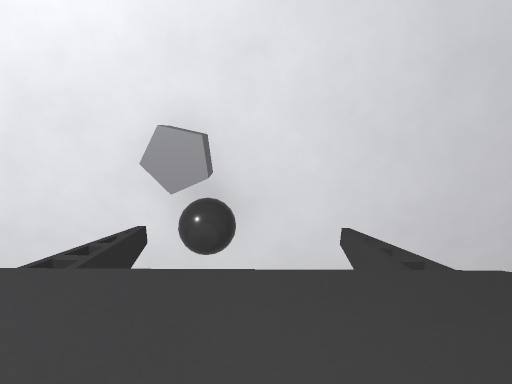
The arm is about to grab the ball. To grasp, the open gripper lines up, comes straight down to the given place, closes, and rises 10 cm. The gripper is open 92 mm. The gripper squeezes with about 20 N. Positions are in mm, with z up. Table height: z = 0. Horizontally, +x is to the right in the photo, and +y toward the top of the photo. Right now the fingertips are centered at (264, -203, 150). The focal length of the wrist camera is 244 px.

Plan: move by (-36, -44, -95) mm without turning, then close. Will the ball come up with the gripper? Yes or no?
No

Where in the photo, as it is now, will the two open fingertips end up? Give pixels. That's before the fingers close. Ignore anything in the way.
(155, 234) and (258, 235)

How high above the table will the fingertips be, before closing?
55 mm

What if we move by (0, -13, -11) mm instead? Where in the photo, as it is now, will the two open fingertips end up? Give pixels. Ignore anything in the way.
(158, 247) and (331, 249)

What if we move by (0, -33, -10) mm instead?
(161, 281) and (328, 282)

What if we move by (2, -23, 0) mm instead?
(156, 277) and (340, 277)

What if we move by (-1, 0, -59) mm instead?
(179, 198) and (309, 200)

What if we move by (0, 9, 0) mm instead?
(144, 217) and (342, 219)

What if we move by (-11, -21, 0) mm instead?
(129, 273) and (315, 274)

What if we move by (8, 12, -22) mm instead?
(176, 197) and (343, 199)

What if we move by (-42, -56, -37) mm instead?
(116, 288) and (253, 288)
